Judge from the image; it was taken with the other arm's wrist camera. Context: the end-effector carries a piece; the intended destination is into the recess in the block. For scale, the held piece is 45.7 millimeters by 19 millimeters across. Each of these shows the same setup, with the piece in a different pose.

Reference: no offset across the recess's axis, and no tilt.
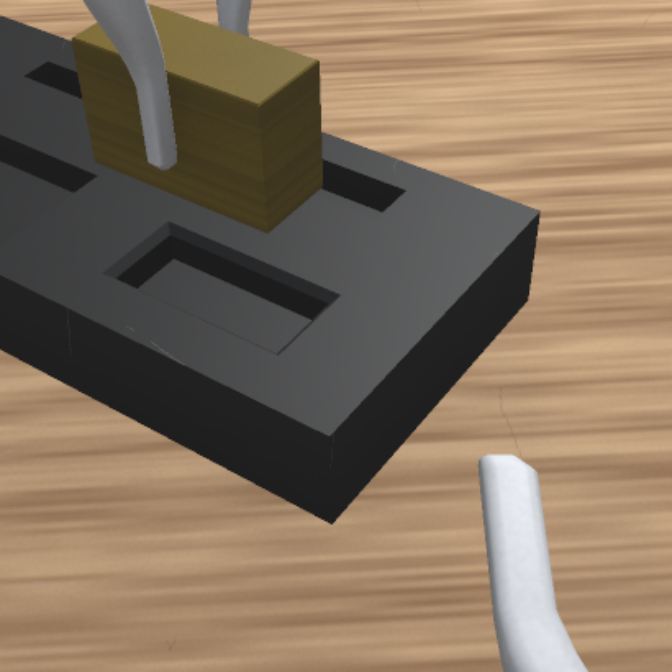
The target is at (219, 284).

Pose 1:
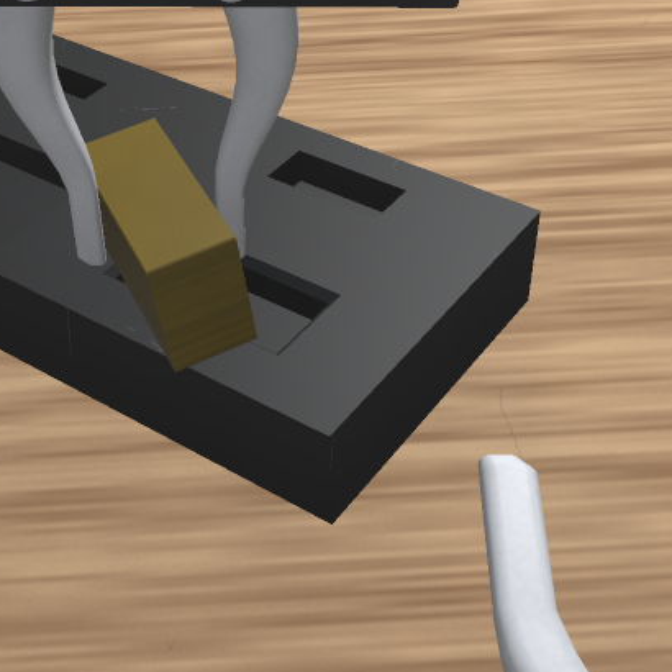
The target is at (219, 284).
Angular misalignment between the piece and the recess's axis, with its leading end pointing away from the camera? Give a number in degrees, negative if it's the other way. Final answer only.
3
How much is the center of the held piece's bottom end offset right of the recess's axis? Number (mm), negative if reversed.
-9
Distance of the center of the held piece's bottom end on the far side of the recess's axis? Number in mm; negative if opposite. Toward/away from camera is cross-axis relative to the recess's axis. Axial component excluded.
-4
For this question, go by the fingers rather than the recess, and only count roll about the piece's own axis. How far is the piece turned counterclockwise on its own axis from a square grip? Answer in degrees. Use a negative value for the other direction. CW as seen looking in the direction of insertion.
24

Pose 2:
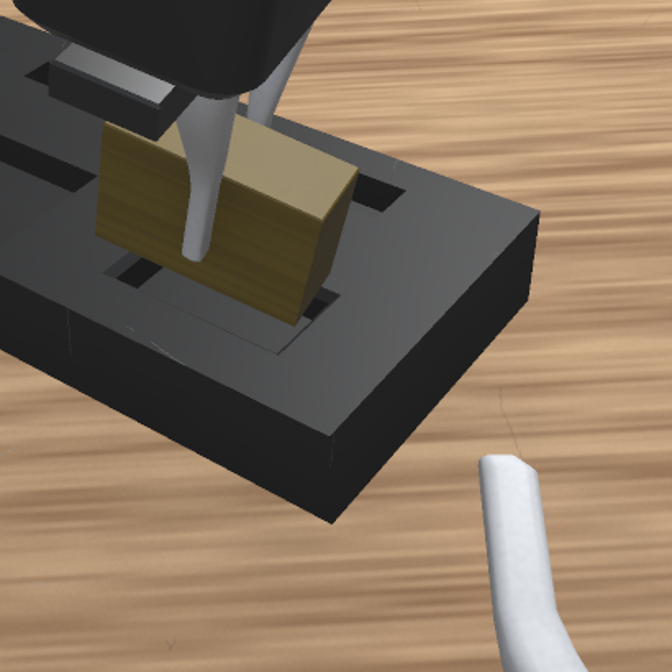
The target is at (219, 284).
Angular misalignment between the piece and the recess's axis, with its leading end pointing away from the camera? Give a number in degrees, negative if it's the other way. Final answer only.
6
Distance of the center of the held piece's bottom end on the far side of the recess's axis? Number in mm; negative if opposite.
-12
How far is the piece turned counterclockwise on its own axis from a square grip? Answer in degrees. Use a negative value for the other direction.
-1

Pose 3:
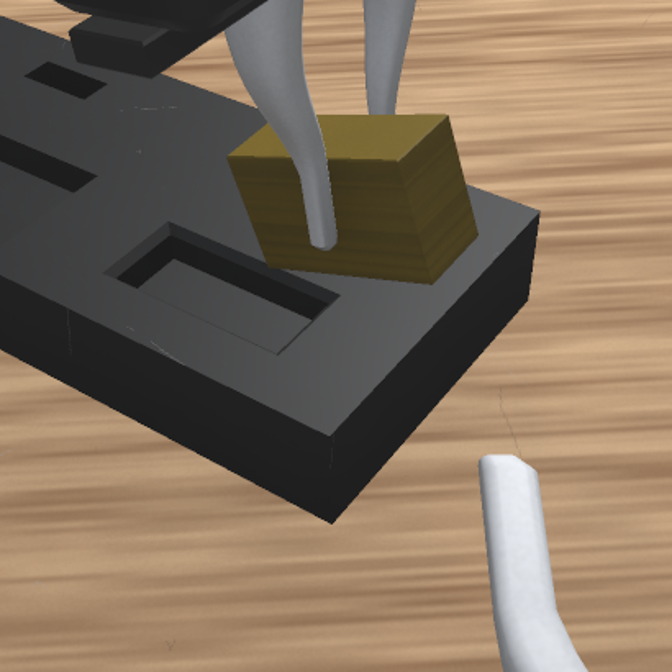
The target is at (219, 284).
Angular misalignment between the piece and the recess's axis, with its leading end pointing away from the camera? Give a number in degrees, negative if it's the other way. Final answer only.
-11
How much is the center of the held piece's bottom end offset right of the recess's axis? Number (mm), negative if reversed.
34
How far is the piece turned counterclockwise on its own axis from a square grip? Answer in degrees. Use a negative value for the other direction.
0

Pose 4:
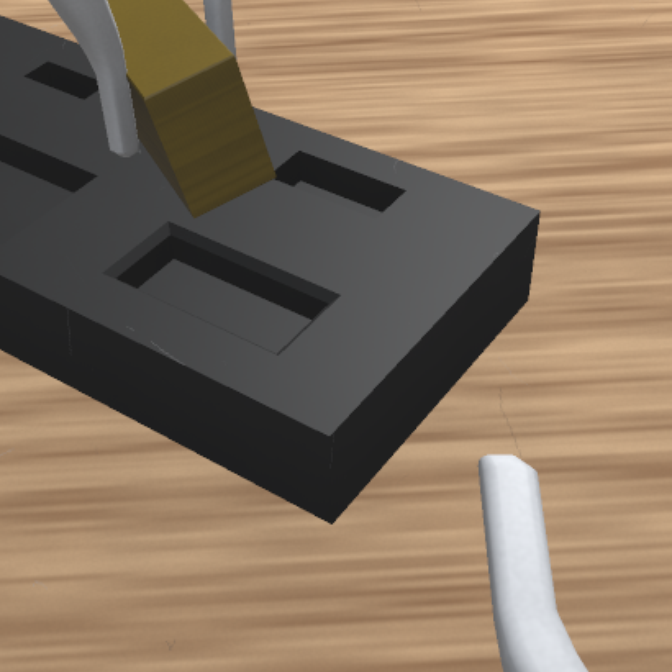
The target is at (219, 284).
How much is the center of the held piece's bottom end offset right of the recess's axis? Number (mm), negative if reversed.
-1
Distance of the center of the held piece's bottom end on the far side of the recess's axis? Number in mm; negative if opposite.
12
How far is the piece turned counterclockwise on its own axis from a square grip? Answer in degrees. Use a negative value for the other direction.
-31

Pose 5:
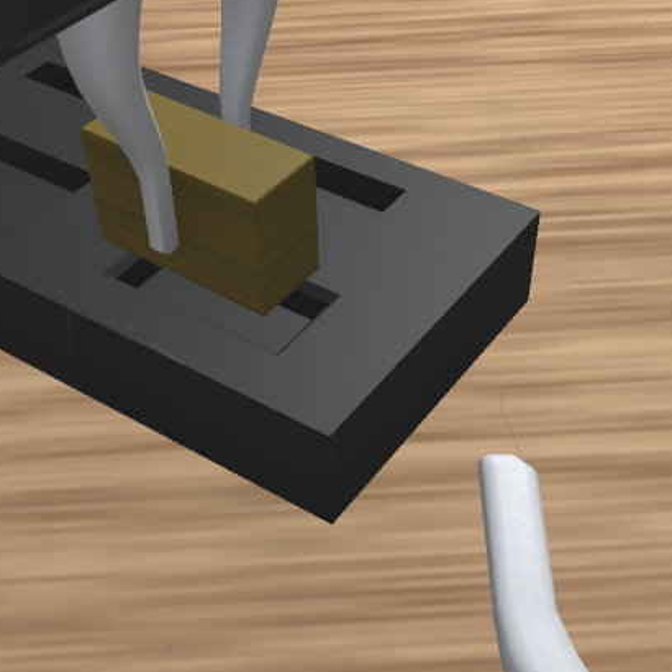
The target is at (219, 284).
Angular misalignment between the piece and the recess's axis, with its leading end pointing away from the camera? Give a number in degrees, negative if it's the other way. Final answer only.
0
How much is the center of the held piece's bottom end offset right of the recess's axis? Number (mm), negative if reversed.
-2
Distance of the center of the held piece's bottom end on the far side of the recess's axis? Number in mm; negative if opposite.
-3
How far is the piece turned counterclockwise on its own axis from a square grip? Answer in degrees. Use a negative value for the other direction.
0
